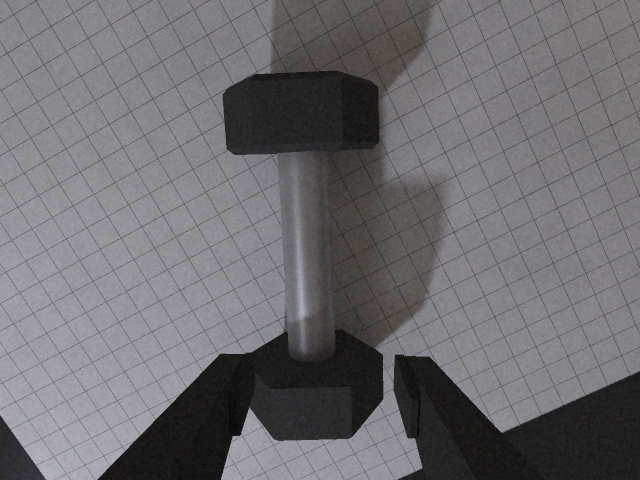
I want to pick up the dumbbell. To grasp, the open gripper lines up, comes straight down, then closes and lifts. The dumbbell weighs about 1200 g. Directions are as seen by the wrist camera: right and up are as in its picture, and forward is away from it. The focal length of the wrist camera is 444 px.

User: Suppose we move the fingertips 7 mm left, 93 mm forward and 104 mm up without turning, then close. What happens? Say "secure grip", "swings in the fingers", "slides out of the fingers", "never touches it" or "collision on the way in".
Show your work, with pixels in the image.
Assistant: Open fingertips: [269, 91] and [345, 91]
Their height above the table: 26 mm
Way in: a finger hits the dumbbell at [252, 90].
Answer: collision on the way in
